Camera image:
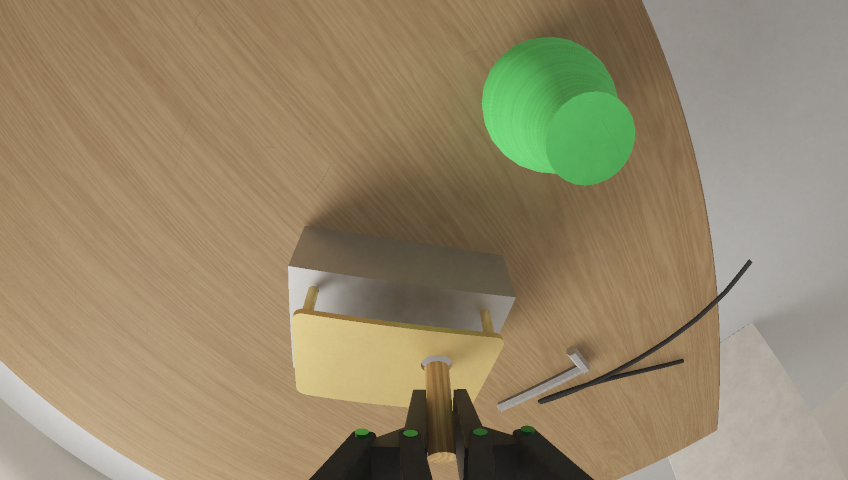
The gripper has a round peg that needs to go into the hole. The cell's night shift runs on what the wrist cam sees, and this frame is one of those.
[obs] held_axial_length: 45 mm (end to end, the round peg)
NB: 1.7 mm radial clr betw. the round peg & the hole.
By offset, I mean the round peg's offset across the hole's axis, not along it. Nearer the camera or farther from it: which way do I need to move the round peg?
Nearer the camera.
